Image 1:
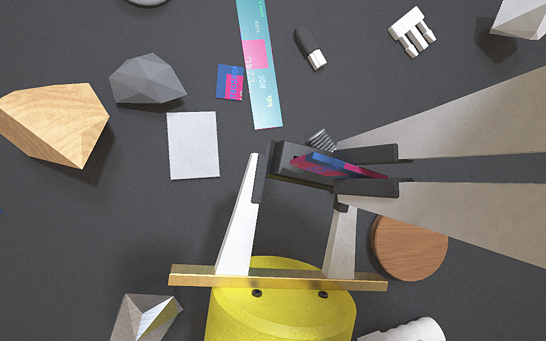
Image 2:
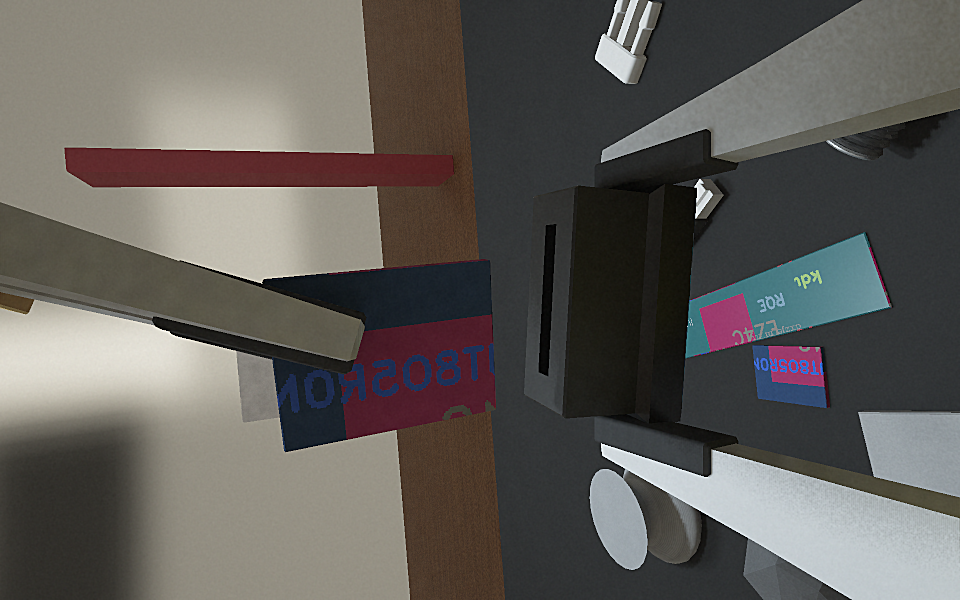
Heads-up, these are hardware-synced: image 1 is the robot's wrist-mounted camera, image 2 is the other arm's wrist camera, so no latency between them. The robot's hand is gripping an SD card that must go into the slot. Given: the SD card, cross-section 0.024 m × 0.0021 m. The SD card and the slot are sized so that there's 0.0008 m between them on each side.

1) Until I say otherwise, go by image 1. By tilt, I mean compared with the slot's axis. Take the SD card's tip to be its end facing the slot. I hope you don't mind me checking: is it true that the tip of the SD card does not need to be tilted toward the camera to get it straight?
No
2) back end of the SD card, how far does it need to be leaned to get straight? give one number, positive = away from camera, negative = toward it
+7°
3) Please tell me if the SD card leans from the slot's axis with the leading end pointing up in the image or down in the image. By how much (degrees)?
down, 1 deg
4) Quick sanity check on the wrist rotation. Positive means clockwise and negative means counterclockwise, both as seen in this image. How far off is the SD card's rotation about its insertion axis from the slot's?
5°
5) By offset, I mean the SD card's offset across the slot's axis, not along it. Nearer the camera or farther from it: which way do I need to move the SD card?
Farther from it.
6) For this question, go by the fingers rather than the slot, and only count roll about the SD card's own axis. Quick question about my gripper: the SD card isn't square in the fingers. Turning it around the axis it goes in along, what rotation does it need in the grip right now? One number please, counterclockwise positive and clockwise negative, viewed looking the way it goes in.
18°
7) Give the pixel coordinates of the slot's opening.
(319,166)
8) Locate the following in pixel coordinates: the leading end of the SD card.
(318,171)
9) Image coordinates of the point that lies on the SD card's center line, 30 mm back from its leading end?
(348,167)
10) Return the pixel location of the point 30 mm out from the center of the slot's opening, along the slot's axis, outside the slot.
(357,163)
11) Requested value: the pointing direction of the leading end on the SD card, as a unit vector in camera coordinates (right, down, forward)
[-0.15, 0.03, 0.99]
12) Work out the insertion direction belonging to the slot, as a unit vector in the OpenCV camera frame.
[-0.27, 0.01, 0.96]
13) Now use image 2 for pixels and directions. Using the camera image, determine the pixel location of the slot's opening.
(547,300)
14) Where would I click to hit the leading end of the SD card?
(491,335)
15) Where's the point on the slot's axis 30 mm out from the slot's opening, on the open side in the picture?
(369,296)
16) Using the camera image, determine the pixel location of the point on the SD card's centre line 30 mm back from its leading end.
(289,365)
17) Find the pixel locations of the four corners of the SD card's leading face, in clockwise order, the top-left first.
(485,258), (490,260), (496,409), (491,405)
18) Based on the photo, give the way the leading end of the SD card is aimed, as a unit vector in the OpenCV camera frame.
[0.93, -0.11, 0.35]
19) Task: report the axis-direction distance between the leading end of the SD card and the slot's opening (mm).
11 mm
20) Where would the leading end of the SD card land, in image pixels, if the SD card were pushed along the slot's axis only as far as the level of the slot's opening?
(555,335)
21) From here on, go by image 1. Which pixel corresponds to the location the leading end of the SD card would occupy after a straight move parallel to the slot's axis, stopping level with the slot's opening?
(306,171)
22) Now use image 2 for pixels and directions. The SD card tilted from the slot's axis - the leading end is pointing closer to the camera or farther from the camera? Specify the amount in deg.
0 deg
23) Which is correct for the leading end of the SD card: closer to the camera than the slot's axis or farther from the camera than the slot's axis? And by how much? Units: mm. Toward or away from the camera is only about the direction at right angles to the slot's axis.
closer, 3 mm
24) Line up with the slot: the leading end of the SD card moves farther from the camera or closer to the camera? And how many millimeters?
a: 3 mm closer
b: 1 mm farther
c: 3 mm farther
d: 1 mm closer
c
